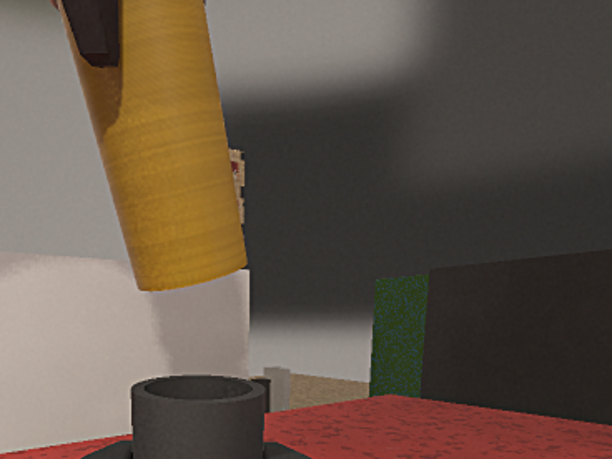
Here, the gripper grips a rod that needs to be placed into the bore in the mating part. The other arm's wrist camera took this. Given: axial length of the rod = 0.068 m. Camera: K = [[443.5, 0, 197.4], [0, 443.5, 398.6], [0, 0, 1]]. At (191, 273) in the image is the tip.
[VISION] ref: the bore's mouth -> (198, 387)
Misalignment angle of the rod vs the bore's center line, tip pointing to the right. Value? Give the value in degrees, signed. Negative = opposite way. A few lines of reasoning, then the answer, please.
Tip at (191, 273)
50 mm back along its center line: (138, 34)
If it were straight, that would be at (192, 49)
The difference has a component of 50.6 px to the left
At about 4.55 px/mm, that's 50.6 / 4.55 = 11.1 mm
Its back end leans asin(11.1 / 50) = 13° that way, so its tip points to the right
=> 13

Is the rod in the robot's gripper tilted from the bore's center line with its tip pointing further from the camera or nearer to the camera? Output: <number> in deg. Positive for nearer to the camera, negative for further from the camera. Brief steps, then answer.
If it were straight, the rod would be seen about 92° from end-on
It's seen about 80° from end-on
Its back end leans 92 - 80 = 12° nearer to the camera, so its tip points further from the camera
=> -12
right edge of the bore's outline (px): (252, 387)
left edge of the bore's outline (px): (144, 387)
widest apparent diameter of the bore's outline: 109 px
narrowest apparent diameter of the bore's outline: 23 px
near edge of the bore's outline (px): (198, 399)
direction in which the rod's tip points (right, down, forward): [0.22, 0.88, 0.43]
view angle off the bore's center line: 78°
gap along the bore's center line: 29.4 mm
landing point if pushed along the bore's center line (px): (191, 385)
